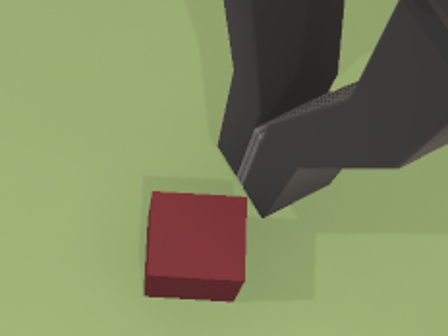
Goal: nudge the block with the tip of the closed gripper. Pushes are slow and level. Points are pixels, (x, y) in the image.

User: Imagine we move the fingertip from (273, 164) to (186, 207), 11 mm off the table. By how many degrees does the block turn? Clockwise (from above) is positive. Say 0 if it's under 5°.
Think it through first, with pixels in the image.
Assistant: In the image, it goes mostly left.
The center of mass is at (193, 248). Projected to the push's height, it's at (195, 243).
The push's line passes above the center of mass.
Pushing left, above the center of mass, turns it counterclockwise.
Answer: -27
